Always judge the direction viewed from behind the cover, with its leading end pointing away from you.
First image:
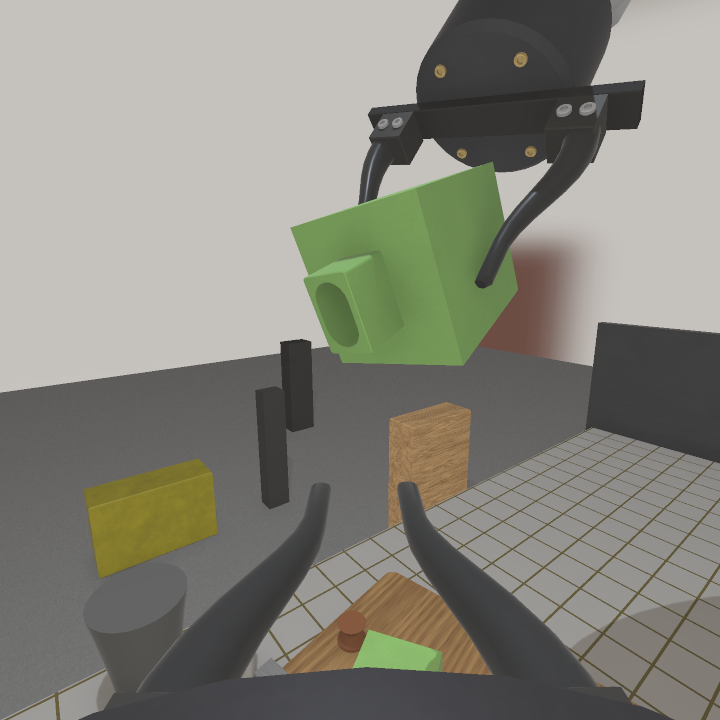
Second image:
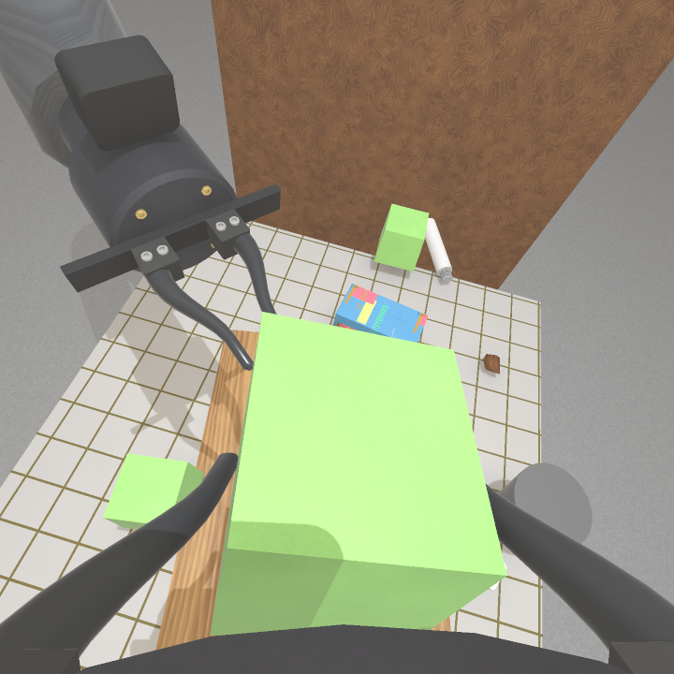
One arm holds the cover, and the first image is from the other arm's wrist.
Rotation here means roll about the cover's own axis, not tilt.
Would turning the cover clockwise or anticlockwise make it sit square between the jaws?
anticlockwise
